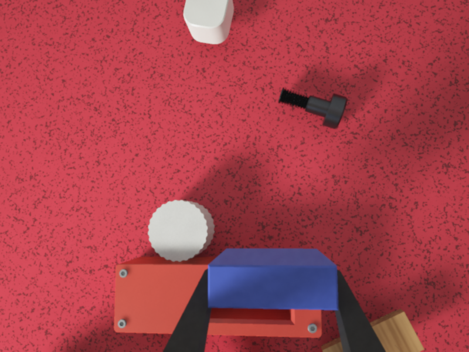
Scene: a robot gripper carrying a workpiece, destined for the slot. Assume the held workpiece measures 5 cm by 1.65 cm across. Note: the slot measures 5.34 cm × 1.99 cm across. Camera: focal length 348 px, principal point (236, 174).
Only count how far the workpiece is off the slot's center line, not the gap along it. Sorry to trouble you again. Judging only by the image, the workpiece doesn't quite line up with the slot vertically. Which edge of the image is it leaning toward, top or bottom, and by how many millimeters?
Top, 25.0 mm

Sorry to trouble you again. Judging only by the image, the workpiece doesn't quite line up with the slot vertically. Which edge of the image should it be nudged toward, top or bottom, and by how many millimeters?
Bottom, 25.0 mm

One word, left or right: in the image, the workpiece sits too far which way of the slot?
right
